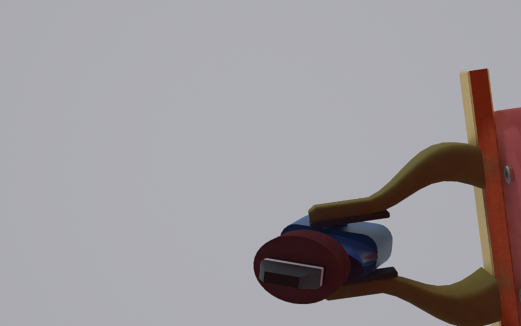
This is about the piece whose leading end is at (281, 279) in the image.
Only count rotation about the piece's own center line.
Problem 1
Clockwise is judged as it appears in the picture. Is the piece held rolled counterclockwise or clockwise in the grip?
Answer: clockwise
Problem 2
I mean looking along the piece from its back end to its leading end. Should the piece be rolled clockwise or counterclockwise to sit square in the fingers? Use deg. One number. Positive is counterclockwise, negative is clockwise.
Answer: -13
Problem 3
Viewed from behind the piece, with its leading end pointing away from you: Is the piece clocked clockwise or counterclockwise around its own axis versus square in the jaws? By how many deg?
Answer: counterclockwise, 13°
